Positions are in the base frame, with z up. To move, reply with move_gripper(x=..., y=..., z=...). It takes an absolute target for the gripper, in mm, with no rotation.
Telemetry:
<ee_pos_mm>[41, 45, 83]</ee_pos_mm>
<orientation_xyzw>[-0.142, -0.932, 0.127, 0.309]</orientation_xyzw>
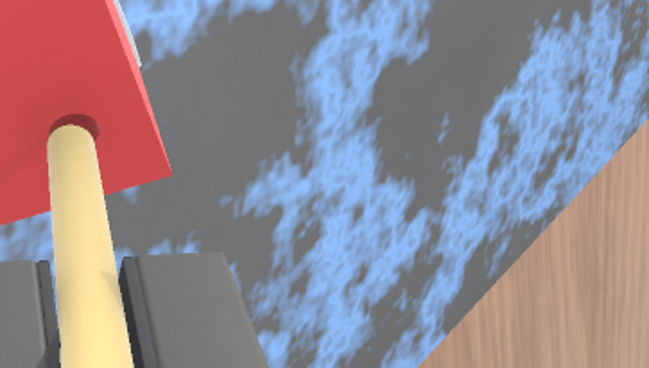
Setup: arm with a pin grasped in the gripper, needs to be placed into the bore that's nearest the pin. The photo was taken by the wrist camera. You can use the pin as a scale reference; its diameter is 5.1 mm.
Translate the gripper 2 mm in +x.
move_gripper(x=43, y=45, z=83)
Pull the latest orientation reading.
[-0.142, -0.932, 0.127, 0.309]
